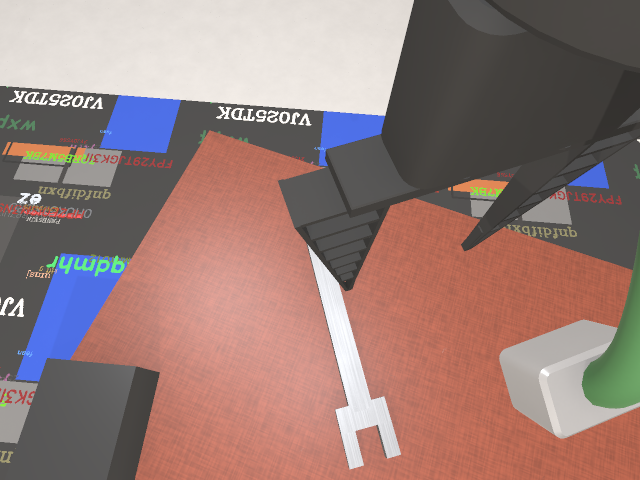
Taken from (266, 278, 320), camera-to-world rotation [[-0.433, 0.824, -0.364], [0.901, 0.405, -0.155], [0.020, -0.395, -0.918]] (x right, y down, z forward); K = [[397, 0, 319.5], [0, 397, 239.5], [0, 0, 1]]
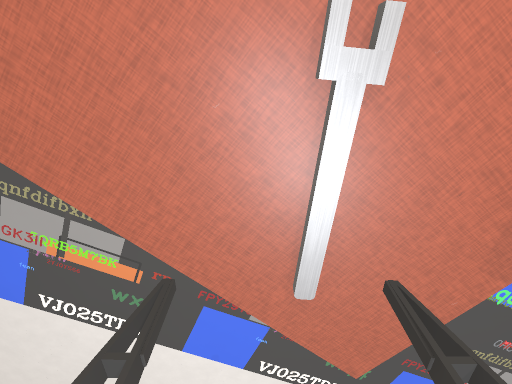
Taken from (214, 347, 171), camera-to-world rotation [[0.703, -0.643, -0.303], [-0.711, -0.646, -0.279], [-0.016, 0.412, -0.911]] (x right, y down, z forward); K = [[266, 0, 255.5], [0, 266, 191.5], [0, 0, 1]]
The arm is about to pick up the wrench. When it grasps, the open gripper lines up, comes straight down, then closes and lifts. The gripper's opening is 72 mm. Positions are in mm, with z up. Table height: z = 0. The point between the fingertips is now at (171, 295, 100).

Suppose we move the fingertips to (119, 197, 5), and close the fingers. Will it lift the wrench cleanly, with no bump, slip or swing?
No

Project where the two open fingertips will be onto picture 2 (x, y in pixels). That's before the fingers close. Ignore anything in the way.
(263, 299) and (349, 300)
